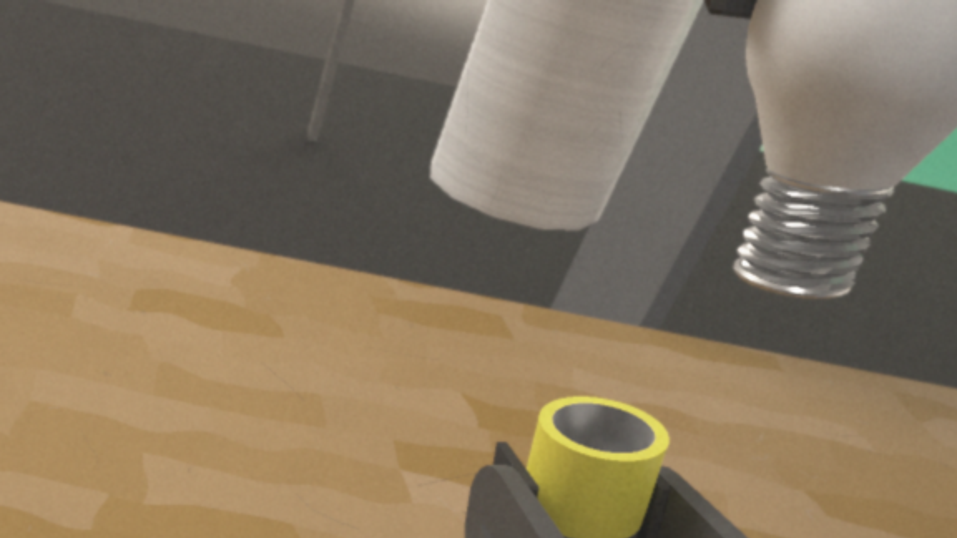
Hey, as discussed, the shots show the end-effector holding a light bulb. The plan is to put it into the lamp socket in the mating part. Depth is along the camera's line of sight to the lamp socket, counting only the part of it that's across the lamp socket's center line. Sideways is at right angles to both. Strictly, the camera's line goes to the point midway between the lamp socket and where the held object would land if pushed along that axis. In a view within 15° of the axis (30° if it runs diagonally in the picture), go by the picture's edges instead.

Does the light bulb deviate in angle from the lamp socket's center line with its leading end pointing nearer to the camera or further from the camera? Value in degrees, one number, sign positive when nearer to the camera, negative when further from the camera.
0
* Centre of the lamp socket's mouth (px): [602, 427]
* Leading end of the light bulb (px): [790, 278]
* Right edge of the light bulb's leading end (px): [849, 289]
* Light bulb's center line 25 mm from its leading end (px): [881, 38]
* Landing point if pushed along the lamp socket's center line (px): [723, 452]
